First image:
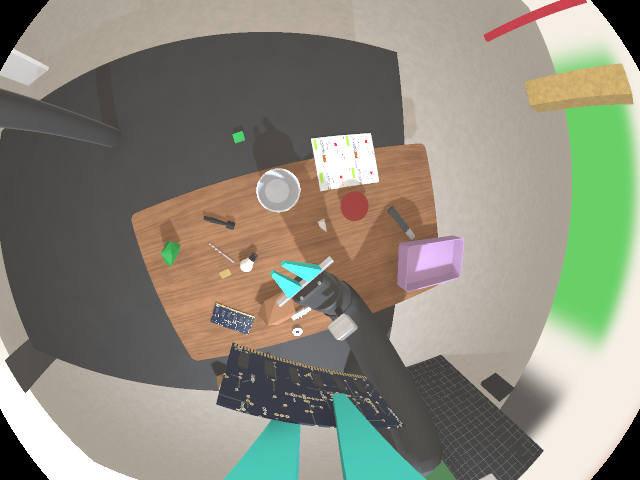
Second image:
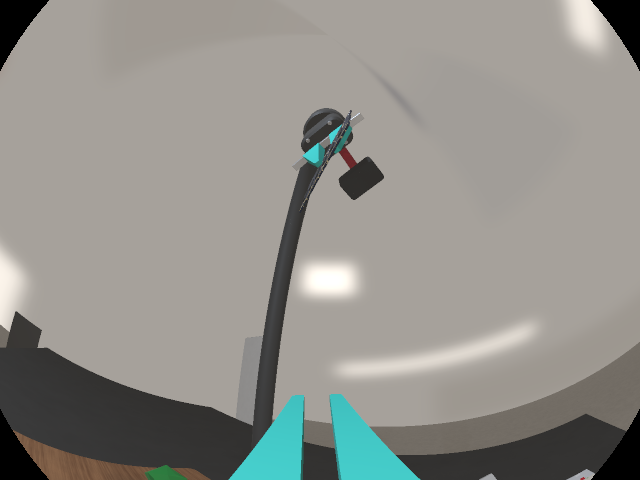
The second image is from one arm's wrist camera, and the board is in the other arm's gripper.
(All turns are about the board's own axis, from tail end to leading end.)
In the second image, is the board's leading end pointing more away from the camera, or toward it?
Toward
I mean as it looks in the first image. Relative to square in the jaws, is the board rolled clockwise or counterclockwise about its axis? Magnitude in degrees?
Clockwise, 24°
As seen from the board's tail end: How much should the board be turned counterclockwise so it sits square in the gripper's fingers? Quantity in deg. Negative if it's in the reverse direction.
24
